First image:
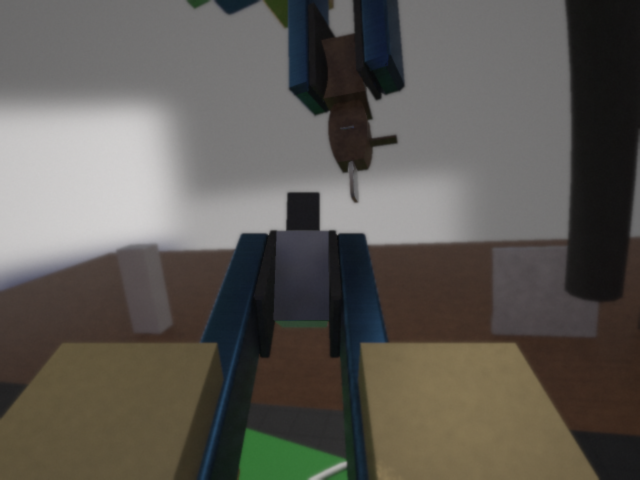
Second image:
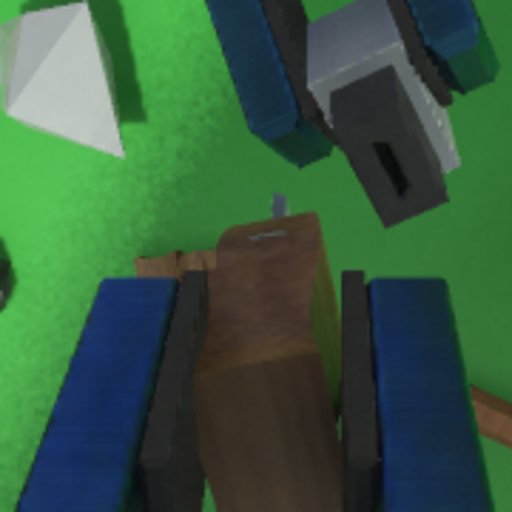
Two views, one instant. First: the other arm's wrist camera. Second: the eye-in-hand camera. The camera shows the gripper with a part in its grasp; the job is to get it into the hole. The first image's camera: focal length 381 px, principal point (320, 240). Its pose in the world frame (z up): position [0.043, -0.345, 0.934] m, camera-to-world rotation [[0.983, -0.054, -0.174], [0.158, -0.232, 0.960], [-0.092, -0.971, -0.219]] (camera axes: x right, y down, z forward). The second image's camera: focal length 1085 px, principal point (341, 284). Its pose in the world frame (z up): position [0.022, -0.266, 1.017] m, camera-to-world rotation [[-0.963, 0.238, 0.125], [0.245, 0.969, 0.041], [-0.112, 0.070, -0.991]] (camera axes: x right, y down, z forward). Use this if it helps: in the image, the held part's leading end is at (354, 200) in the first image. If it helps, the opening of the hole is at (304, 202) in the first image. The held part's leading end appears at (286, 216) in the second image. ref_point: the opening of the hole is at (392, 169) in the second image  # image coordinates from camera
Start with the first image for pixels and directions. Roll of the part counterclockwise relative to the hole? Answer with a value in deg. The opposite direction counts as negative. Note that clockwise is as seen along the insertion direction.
-15

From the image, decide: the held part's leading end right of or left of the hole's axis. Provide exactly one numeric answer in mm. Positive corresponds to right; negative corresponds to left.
+10.0

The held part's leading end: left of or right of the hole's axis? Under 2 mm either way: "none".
Right

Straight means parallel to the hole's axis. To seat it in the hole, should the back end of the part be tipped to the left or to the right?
right

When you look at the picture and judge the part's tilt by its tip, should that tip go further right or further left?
The tip should go further left.

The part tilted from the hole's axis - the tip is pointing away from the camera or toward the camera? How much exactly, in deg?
Away, 5°

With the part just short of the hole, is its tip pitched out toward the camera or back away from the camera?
Back away from the camera

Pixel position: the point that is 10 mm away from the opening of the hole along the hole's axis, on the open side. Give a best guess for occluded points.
(305, 157)

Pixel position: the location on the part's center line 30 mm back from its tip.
(347, 67)

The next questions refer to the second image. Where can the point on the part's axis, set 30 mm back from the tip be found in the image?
(271, 414)

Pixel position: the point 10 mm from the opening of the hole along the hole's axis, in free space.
(400, 228)

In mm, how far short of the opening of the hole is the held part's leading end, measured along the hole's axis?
0.3 mm

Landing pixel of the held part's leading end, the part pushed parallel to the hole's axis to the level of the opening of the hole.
(286, 214)

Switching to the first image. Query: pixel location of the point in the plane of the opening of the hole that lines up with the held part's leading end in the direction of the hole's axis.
(354, 201)

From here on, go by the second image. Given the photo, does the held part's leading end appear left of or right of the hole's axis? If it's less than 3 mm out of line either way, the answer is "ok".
Left

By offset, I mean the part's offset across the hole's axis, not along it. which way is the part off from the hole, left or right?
left
